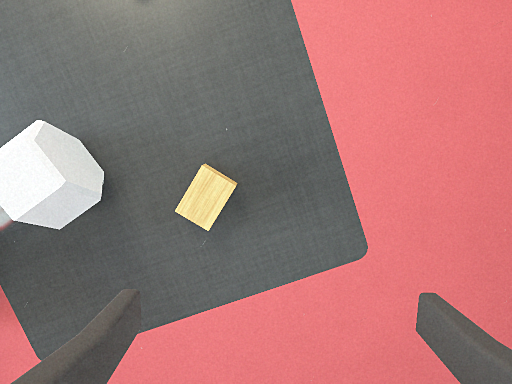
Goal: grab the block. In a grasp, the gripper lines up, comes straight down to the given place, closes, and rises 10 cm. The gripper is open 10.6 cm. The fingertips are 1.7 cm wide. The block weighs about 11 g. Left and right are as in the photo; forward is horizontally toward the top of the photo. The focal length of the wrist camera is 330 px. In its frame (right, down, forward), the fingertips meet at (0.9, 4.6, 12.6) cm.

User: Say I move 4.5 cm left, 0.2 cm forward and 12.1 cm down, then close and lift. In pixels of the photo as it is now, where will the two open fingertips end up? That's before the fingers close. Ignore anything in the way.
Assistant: (136, 224) and (278, 226)

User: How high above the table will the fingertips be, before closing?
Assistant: 1.2 cm

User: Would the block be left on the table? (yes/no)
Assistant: yes
